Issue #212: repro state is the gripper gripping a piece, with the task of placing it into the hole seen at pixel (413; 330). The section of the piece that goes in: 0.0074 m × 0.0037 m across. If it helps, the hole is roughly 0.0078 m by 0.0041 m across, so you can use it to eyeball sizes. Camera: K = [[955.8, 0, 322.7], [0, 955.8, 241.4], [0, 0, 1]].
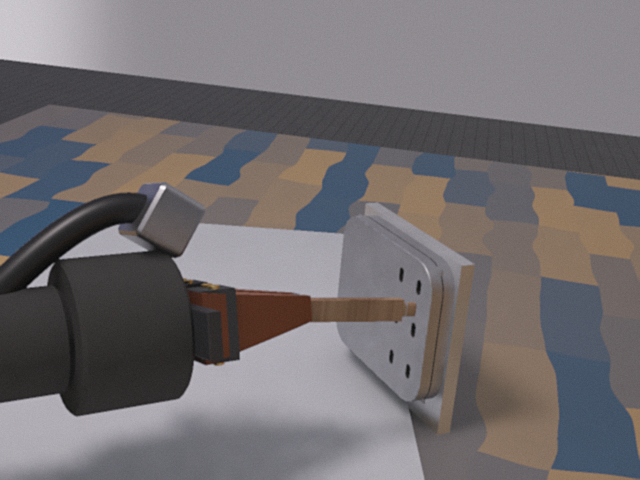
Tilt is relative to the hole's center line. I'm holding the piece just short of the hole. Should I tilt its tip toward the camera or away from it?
Away from the camera.

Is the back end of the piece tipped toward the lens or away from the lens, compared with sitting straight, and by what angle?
Away from the lens, 3°

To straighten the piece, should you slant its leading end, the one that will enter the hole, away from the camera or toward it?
away

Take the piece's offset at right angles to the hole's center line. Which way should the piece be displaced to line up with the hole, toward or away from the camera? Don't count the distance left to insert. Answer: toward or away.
away

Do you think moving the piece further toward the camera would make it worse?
Yes

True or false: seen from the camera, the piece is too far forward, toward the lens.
True

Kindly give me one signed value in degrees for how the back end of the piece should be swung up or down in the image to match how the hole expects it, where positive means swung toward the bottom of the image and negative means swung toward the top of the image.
+6°

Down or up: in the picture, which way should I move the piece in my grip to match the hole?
down
